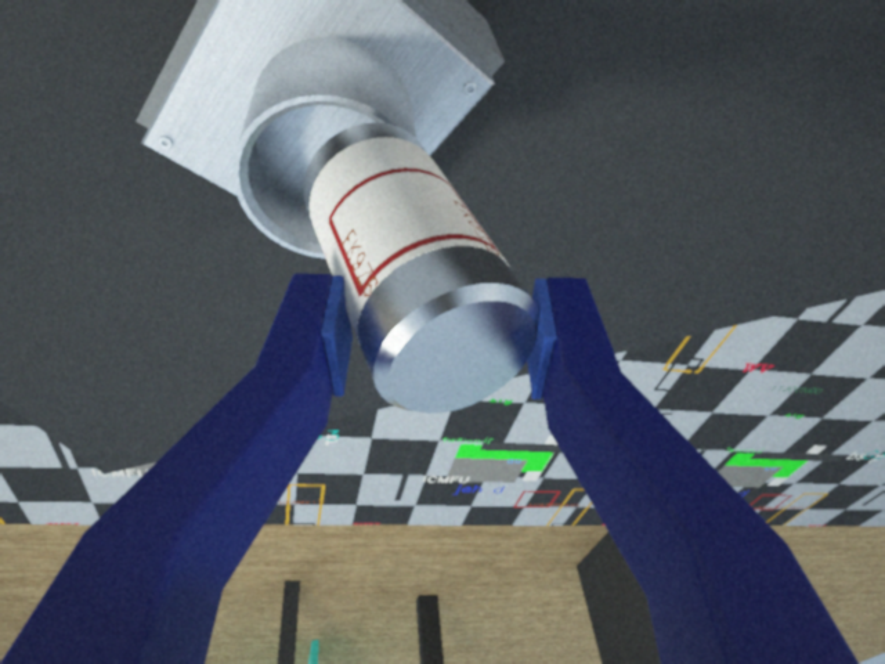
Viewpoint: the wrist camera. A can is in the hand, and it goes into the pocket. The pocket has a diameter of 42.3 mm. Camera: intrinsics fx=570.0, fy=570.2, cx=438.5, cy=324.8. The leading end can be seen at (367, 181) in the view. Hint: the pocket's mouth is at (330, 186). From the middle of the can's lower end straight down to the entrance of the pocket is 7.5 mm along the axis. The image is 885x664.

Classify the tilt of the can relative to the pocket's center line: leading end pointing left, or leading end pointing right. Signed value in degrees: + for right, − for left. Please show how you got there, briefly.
Leading end at (367, 181)
50 mm back along its center line: (438, 313)
If it were straight, that would be at (369, 323)
The difference has a component of 68.6 px right
At about 5.2 px/mm, that's 68.6 / 5.2 = 13.2 mm
Its tail end leans asin(13.2 / 50) = 15° that way, so its leading end points left
So: -15
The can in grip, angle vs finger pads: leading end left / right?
Left
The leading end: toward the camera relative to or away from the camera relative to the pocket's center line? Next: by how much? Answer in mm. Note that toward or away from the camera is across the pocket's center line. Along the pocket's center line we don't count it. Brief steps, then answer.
Leading end at (367, 181), pocket at (330, 186)
Gap along the axis ≈ 7.5 mm
Pushed straight in, it lands at (366, 165)
Its miss has a component of 22.8 px toward the camera
Scale that way ≈ 3.37 px/mm
Offset = 22.8 / 3.37 = 6.8 mm
So: Toward, 6.8 mm
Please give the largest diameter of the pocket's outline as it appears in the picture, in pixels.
163 px
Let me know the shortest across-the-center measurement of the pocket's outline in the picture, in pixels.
138 px
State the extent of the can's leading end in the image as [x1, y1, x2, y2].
[310, 127, 420, 229]
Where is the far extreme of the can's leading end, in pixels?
(365, 228)
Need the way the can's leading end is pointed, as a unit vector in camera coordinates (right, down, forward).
[-0.36, -0.67, 0.65]
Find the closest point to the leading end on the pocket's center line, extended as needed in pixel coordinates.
(329, 202)
